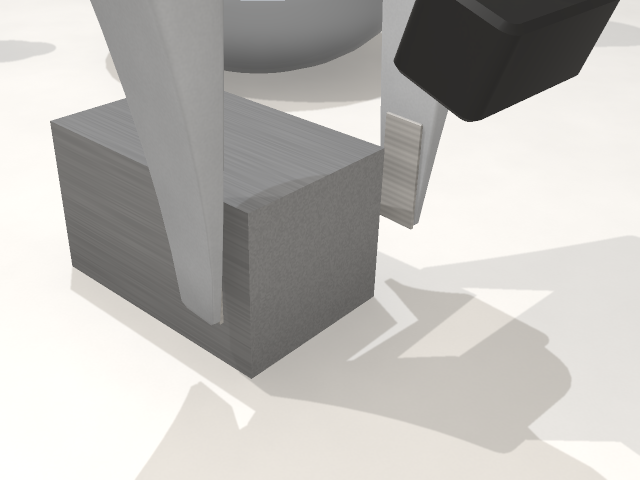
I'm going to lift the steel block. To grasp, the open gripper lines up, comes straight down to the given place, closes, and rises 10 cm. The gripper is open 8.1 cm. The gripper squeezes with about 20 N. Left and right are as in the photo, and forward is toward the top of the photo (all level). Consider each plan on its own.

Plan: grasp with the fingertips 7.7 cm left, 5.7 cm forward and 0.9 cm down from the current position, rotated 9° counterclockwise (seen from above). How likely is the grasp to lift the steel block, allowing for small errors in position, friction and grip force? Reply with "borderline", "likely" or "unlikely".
unlikely

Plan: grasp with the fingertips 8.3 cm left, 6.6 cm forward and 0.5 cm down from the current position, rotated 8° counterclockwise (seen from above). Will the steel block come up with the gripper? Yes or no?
No

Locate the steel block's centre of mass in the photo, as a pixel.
[216, 211]
